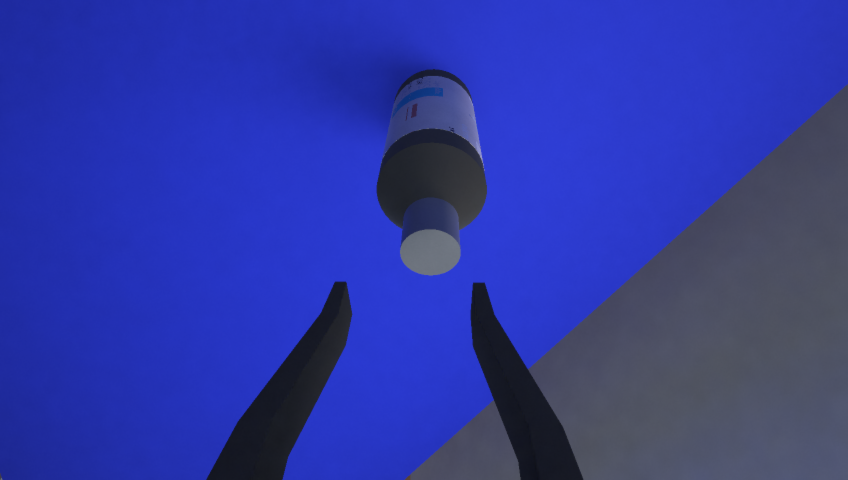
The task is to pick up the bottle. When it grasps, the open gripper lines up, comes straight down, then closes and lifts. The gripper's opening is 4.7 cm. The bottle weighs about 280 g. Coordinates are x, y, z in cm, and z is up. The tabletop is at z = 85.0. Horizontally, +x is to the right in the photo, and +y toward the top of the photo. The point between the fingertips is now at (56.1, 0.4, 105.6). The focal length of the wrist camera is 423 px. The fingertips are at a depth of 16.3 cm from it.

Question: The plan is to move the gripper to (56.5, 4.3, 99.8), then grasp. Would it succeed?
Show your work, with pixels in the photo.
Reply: Open fingertips: (371, 139) and (479, 138)
Their height above the table: 14.8 cm
Way in: clear.
Between the pads: nothing. They close 2.3 cm to the side of it.
Answer: No.
